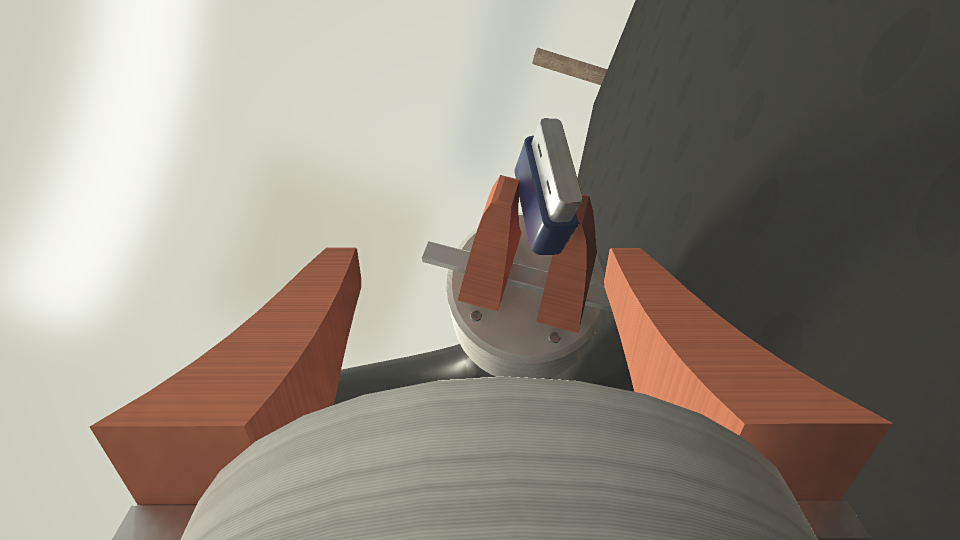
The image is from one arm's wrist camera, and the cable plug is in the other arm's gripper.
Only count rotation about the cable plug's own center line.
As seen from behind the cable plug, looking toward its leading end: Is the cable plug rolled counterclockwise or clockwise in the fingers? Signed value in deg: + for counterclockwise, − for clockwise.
-25
